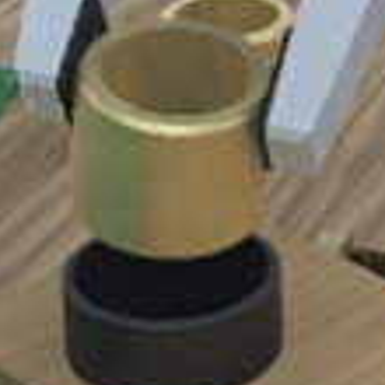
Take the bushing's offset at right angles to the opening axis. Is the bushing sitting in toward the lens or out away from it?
out
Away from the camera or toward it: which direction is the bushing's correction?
Toward the camera.
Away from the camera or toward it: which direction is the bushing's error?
Away from the camera.
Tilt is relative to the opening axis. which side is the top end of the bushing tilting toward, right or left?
right
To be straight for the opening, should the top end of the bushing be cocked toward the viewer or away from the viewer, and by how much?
Away from the viewer, 10°
